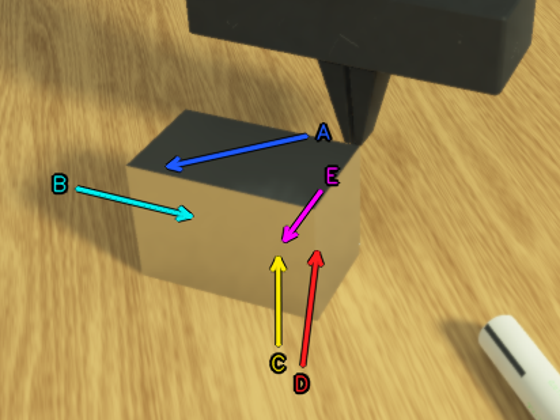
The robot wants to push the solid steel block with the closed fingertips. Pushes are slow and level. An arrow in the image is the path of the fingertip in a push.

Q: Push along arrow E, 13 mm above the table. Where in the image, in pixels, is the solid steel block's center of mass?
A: (249, 211)

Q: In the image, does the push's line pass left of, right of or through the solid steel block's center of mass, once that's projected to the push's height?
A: Right of it

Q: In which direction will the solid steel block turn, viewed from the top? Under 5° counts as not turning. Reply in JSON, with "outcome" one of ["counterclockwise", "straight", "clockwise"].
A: {"outcome": "clockwise"}
